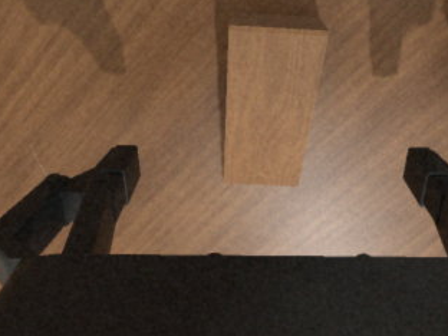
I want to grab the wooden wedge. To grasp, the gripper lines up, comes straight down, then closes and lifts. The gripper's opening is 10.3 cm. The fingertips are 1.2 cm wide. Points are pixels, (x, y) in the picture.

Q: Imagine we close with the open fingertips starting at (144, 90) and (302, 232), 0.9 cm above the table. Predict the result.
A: A finger catches its edge, and pushes it aside.
